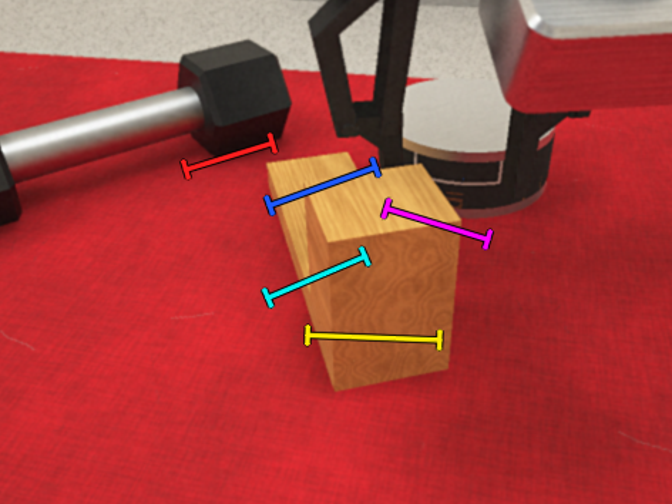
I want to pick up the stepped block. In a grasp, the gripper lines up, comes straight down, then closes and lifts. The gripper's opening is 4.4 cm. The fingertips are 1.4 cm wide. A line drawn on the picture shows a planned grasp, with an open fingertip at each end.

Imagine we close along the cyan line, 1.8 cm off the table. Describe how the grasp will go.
It slips out as the fingers close.
